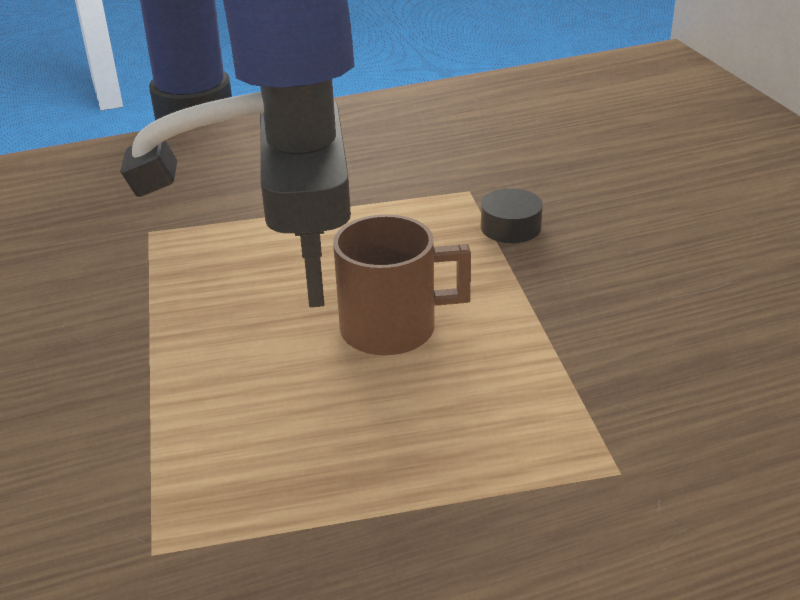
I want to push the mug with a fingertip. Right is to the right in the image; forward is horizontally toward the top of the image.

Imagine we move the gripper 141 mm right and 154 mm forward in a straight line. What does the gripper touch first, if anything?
The mug
